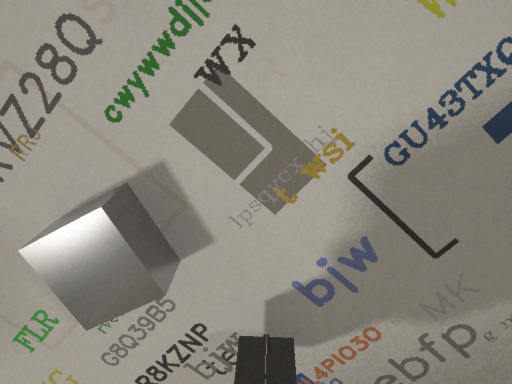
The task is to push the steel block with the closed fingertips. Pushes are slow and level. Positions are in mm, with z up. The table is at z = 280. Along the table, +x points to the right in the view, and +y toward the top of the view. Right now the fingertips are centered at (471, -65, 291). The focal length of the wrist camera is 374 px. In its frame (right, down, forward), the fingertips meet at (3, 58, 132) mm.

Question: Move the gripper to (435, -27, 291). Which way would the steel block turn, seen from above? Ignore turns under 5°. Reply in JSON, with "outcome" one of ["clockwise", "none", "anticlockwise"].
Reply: {"outcome": "anticlockwise"}

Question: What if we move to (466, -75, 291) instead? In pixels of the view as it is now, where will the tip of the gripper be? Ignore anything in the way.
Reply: (253, 375)
